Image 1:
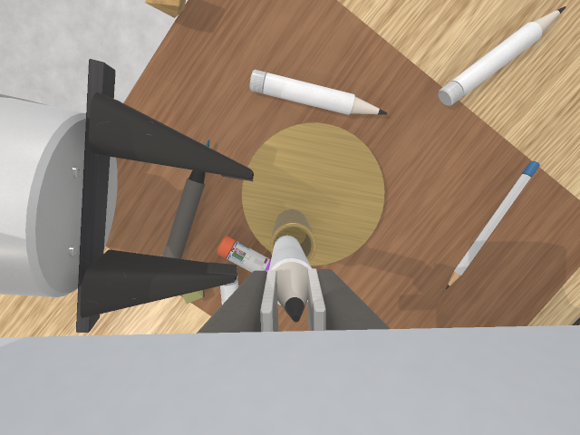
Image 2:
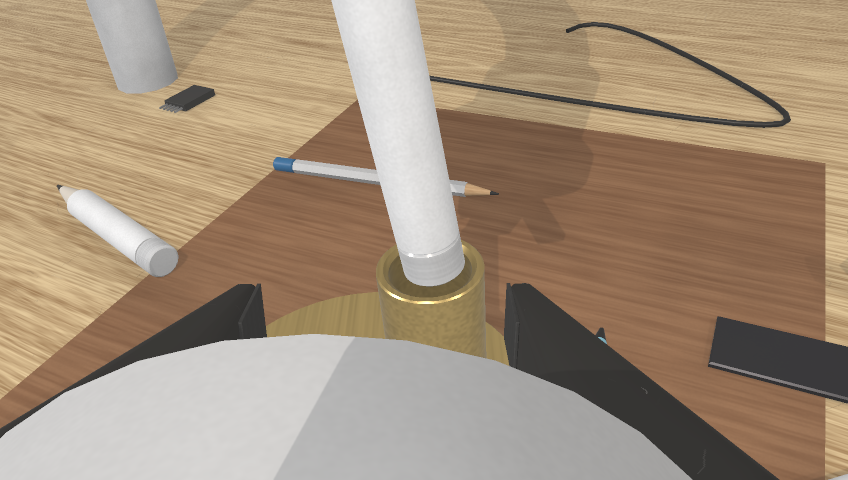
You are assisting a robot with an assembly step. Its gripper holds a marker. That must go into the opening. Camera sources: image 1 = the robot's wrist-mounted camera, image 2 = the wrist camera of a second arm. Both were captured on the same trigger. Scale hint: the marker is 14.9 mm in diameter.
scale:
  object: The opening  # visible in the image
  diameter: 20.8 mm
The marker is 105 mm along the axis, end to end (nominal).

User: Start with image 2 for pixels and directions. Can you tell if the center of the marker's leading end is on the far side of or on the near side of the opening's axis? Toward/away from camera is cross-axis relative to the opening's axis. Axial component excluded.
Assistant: Near side

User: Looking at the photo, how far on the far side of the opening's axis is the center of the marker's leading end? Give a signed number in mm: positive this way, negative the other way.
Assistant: -3.5
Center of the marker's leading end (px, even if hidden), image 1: (287, 248)
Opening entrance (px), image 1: (293, 246)
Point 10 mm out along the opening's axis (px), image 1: (293, 250)
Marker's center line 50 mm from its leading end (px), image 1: (289, 265)
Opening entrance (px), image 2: (429, 266)
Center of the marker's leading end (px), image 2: (434, 268)
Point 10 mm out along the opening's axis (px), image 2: (427, 233)
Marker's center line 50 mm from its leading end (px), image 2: (390, 75)
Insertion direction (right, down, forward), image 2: [0.07, 0.80, 0.60]
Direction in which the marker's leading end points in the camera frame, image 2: [0.18, 0.78, 0.59]
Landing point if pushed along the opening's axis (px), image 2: (435, 274)
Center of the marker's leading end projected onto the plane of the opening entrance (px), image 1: (287, 247)
